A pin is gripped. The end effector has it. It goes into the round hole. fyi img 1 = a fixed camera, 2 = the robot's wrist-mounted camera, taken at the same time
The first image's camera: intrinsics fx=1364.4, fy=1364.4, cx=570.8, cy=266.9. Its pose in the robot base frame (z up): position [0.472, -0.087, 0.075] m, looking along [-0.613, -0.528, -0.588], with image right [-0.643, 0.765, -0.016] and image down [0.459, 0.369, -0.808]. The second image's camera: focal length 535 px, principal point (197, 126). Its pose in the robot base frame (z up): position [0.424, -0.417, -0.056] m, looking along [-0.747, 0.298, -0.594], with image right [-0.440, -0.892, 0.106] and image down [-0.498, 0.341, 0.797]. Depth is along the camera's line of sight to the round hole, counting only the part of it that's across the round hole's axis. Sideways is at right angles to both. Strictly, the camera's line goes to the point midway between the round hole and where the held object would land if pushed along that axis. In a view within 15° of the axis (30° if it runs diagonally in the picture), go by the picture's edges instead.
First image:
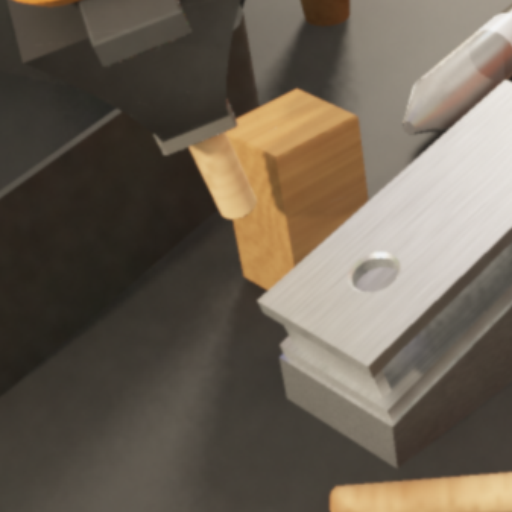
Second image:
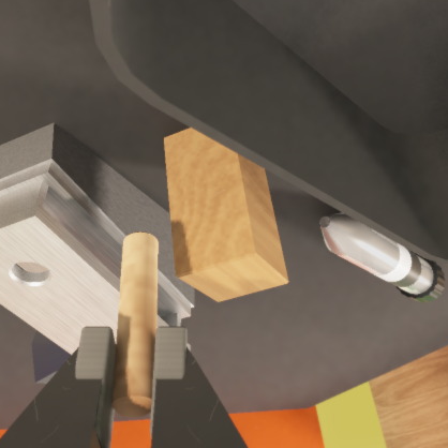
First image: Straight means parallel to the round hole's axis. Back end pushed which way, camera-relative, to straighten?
Toward the camera.

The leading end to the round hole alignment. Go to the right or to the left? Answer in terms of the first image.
Right

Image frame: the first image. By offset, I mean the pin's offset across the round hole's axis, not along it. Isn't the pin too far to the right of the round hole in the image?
No

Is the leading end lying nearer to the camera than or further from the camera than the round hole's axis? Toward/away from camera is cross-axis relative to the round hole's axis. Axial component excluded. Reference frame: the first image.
Further

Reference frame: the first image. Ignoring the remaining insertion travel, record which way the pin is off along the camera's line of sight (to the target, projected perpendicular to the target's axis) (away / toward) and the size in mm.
Away, 37.3 mm
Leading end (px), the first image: (240, 209)
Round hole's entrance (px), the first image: (374, 272)
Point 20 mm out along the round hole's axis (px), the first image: (351, 215)
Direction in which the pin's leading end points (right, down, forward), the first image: [0.18, 0.71, 0.68]
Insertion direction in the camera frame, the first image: [0.17, 0.68, 0.72]
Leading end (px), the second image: (140, 239)
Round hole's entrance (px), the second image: (30, 274)
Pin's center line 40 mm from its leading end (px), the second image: (134, 383)
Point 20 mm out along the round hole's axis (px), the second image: (14, 333)
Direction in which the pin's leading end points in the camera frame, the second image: [-0.05, -0.66, 0.75]
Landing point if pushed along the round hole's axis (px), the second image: (142, 226)
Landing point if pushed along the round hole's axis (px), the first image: (246, 221)

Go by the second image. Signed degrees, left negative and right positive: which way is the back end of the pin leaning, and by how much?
+3°
